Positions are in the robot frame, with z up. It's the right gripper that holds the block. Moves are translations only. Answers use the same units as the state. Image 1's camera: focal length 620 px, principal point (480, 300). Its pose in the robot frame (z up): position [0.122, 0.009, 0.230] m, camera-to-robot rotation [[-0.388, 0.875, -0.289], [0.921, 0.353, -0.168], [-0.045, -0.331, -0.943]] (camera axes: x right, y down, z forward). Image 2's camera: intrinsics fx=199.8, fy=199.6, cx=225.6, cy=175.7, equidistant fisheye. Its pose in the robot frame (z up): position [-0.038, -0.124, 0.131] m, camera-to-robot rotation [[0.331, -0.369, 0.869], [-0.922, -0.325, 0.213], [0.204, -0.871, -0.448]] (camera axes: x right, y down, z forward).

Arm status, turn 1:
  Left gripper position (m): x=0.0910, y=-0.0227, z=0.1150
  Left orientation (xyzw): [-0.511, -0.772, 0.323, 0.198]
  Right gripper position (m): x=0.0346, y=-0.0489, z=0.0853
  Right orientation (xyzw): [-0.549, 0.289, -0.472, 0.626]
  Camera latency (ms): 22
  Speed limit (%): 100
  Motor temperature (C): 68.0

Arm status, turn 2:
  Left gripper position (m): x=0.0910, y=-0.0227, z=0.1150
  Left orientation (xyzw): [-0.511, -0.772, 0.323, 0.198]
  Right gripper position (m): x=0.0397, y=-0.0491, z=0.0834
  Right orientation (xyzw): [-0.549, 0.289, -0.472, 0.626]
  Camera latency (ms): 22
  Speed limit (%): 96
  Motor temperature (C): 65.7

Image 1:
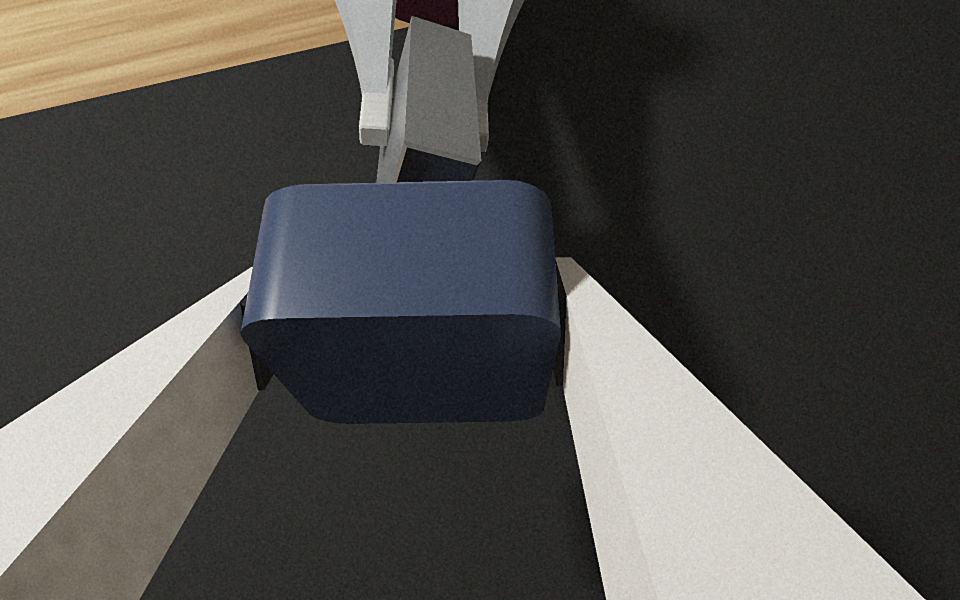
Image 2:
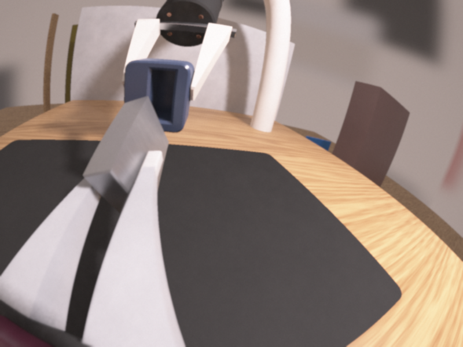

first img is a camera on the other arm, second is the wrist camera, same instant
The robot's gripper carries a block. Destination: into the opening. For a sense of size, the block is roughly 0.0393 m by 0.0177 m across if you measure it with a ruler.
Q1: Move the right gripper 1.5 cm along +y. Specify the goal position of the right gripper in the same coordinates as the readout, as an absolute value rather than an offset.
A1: x=0.0397, y=-0.0341, z=0.0834
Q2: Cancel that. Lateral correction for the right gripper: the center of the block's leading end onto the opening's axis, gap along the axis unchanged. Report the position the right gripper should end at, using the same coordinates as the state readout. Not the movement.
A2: x=0.0390, y=-0.0525, z=0.0975
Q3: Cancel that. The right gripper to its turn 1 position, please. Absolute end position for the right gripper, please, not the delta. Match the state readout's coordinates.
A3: x=0.0346, y=-0.0489, z=0.0853
